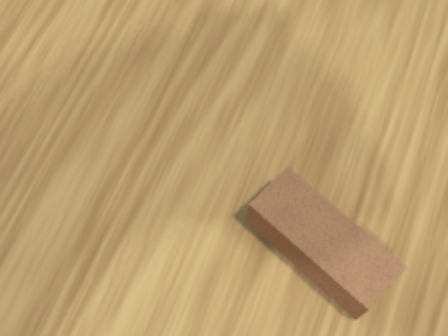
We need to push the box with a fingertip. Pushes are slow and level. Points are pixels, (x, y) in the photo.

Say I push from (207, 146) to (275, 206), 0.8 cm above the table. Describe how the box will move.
It slides along with almost no turn.
